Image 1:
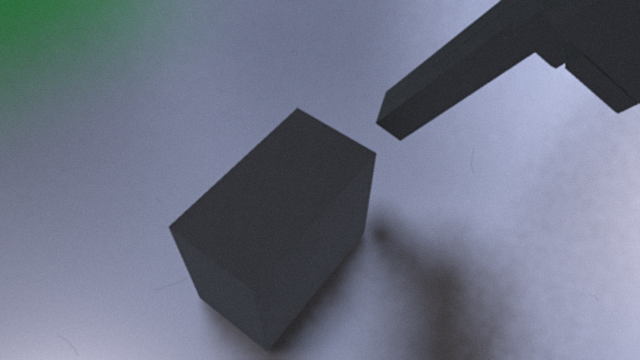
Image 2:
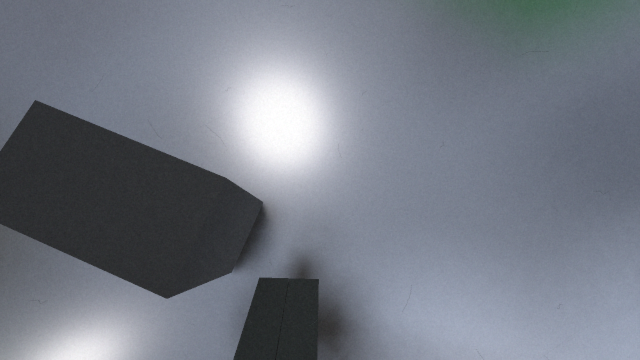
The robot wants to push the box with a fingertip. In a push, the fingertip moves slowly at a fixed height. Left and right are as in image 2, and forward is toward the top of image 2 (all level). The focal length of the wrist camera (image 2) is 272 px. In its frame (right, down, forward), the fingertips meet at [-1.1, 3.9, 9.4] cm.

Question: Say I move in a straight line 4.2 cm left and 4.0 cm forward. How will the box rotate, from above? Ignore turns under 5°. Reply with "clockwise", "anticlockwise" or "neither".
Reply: anticlockwise
